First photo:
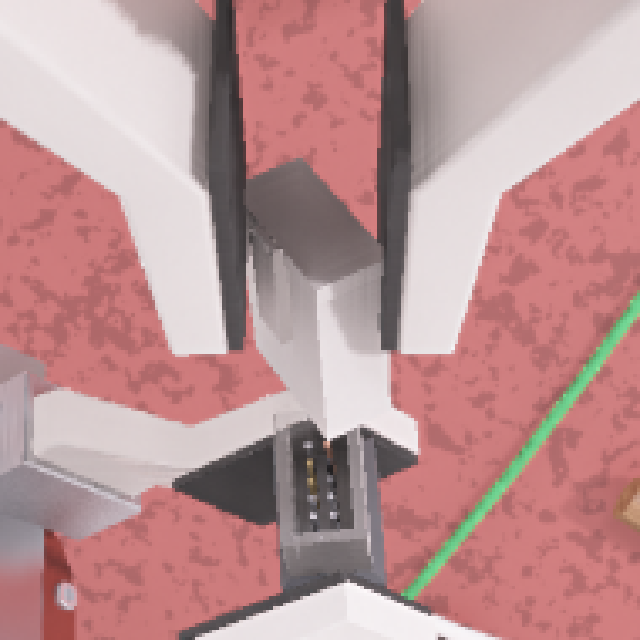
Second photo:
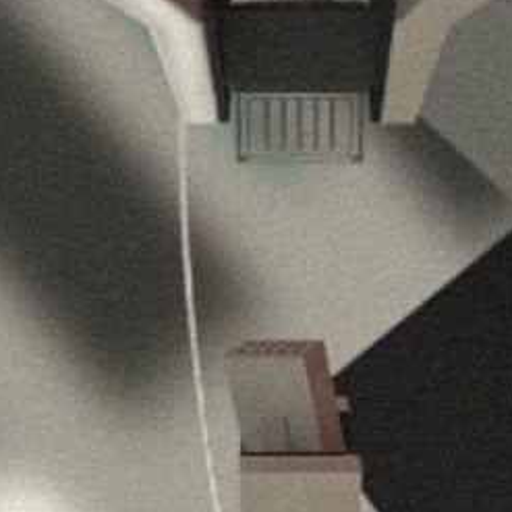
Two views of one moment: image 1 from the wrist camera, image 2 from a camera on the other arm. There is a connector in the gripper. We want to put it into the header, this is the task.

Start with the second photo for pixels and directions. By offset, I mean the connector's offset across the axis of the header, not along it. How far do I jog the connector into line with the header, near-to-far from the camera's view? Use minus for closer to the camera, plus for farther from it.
-3.2 mm
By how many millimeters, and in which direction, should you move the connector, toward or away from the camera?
3.2 mm toward the camera
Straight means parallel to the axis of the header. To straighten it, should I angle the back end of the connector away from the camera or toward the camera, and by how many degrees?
Toward the camera, 3 degrees
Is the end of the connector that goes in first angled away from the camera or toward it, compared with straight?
toward
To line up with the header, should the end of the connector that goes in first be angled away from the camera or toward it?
away
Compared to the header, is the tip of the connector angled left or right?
Left.
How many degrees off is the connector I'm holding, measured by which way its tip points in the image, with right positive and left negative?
-11°
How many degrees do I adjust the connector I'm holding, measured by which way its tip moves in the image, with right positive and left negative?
11°
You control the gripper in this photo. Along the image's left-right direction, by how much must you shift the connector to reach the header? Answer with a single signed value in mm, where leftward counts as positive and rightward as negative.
-4.5 mm
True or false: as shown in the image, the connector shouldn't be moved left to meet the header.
True
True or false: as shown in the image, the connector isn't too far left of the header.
False
